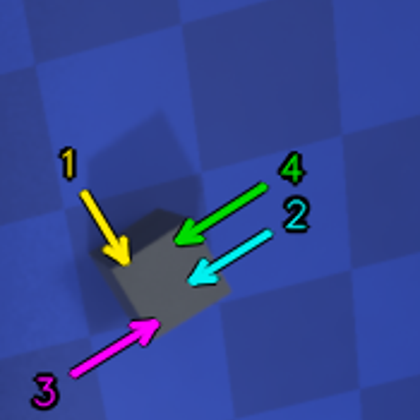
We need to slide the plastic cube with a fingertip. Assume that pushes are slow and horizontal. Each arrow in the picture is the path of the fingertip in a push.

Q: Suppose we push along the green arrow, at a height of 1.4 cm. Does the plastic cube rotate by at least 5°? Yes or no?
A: Yes

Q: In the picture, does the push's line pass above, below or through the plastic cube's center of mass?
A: Above it

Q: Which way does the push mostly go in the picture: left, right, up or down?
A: left

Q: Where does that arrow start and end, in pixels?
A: From [263, 187] to [179, 241]
